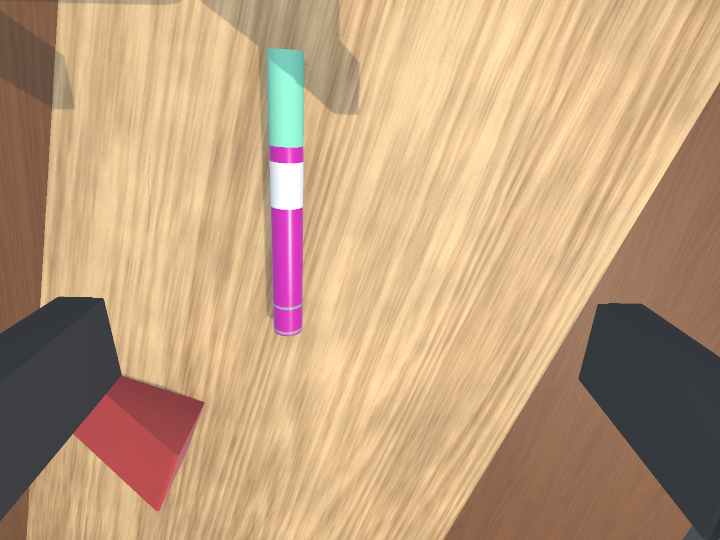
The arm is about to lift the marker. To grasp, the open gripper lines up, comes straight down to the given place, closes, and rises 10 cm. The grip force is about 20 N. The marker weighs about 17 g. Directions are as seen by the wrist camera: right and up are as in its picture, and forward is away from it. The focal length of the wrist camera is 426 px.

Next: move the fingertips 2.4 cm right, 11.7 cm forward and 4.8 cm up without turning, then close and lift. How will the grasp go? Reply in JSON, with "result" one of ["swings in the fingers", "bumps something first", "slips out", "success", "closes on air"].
{"result": "bumps something first"}

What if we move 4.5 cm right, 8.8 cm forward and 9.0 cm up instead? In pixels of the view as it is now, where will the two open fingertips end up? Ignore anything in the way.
[332, 101] and [581, 105]
